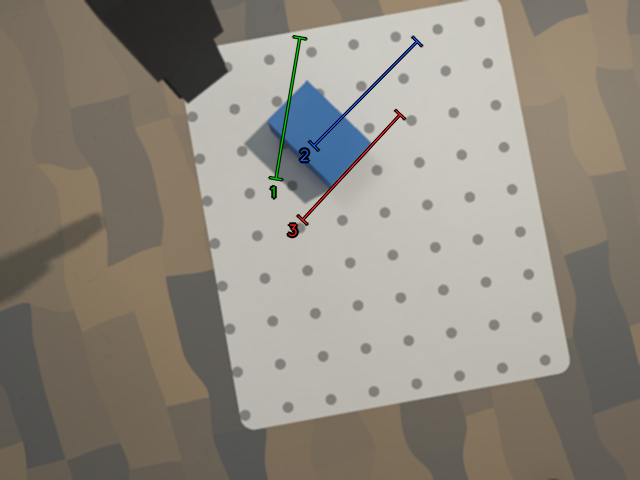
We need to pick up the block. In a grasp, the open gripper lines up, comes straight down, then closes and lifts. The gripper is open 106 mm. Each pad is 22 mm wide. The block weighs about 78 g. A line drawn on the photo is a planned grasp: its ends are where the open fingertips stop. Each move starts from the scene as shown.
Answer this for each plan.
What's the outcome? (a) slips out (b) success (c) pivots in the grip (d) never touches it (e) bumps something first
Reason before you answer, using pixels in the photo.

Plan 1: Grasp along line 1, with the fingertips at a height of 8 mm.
Open fingertips: (275, 178) and (299, 37)
Way in: clear.
The fingers overlap it by 27 mm from their tips.
They meet a corner or a slope.
That's too steep for friction to hold.
Answer: a

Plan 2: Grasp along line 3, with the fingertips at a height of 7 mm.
Open fingertips: (302, 219) and (400, 114)
Way in: clear.
The fingers overlap it by 28 mm from their tips.
Width at the pads: 39 mm
Once gripped, the pads press on it head-on.
Weight: about 78 g
Center of mass: (319, 137), 28 mm horizontally from the middle of where it's gripped
The pads can hold that.
Answer: b
